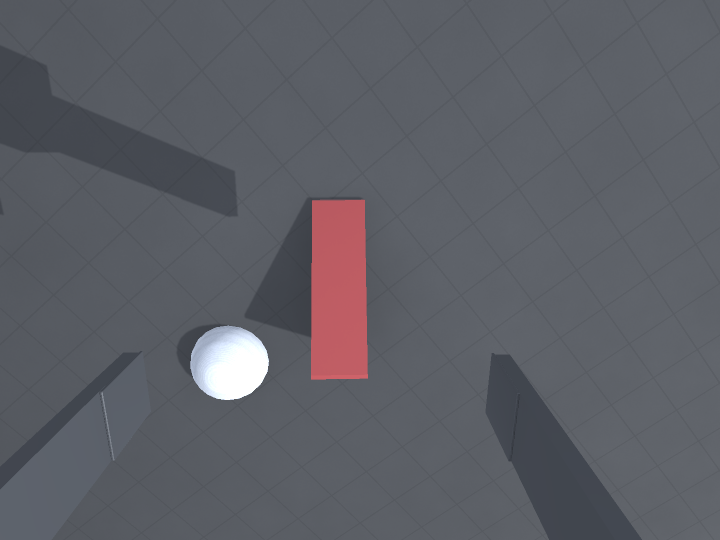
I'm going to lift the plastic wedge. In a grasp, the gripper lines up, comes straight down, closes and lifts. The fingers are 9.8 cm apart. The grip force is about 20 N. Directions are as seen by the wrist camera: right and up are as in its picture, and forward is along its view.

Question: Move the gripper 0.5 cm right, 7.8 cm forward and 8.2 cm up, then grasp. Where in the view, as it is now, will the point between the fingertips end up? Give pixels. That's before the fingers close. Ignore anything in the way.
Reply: (344, 162)

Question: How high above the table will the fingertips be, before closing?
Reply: 1.0 cm

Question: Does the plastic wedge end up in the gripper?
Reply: No

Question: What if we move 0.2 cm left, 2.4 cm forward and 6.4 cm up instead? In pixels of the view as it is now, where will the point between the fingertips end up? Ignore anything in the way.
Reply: (318, 176)

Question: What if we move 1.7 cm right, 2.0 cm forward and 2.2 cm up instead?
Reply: (376, 301)
